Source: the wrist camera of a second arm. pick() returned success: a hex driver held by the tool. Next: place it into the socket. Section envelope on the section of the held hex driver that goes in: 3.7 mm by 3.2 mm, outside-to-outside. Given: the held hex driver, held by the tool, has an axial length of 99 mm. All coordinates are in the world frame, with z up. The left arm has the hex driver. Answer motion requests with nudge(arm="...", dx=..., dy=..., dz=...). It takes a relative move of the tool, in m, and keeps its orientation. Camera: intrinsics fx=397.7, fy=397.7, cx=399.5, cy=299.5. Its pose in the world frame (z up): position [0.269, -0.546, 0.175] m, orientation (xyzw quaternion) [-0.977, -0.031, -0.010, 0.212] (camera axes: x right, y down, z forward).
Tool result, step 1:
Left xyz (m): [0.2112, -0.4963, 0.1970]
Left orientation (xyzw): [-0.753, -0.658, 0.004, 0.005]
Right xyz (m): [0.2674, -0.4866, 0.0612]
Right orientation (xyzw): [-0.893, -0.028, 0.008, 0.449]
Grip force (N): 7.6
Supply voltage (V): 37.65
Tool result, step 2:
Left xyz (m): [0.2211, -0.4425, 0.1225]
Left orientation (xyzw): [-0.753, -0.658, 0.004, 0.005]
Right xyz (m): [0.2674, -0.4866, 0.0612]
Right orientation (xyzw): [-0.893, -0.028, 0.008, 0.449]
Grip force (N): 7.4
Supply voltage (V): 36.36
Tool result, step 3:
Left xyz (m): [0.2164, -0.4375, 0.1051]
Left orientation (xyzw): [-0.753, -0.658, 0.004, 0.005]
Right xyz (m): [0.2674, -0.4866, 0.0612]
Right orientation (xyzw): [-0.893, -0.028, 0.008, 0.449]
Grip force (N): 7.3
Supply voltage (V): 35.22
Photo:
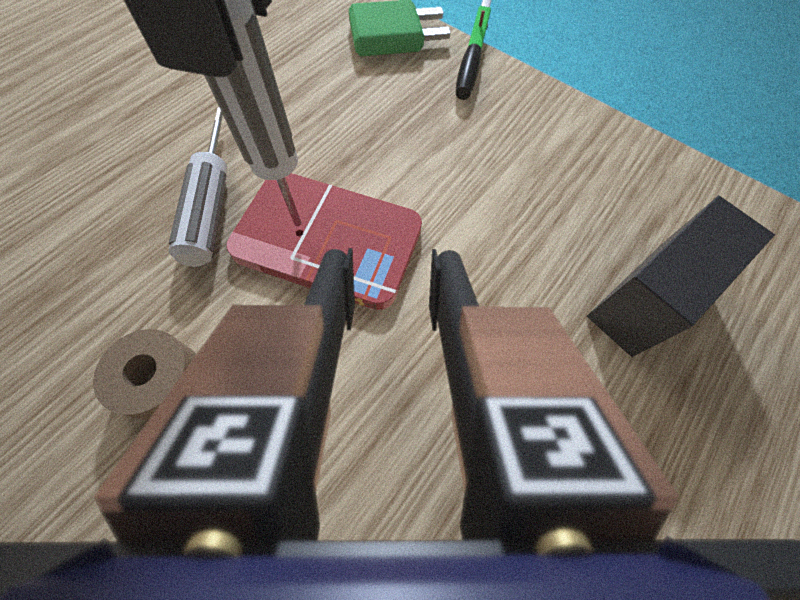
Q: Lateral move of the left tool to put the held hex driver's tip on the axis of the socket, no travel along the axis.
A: nudge(arm="left", dx=-0.0010, dy=0.0002, dz=0.0000)

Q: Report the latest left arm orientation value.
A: [-0.753, -0.658, 0.004, 0.005]

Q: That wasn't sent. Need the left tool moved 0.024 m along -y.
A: nudge(arm="left", dx=0.0000, dy=-0.0240, dz=0.0000)
